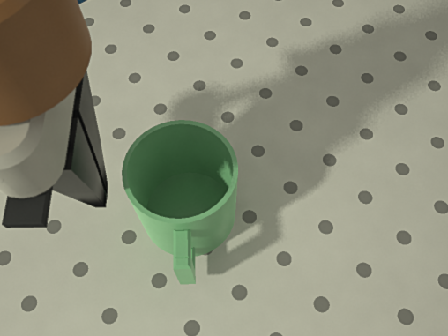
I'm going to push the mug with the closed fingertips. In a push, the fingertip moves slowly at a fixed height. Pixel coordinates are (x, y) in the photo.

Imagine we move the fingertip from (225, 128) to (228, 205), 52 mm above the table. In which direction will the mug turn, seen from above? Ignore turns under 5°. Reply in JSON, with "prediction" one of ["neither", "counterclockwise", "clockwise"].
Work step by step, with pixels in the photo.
In the photo, it goes mostly down.
The center of mass is at (185, 203). Projected to the push's height, it's at (183, 194).
The push's line passes right of the center of mass.
Pushing down, right of the center of mass, turns it clockwise.
Answer: {"prediction": "clockwise"}
